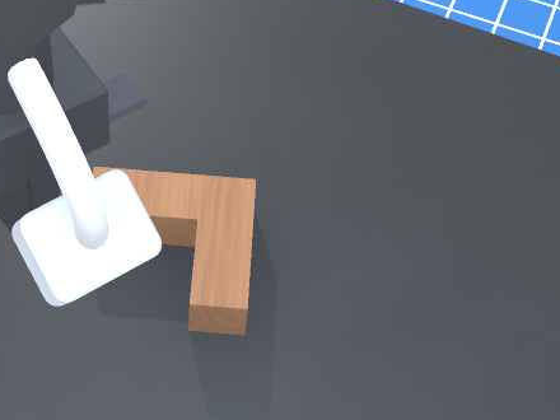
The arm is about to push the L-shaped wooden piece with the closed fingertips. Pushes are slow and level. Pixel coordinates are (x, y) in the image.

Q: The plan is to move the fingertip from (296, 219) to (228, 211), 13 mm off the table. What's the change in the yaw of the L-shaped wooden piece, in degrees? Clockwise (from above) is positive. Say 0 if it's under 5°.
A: -20
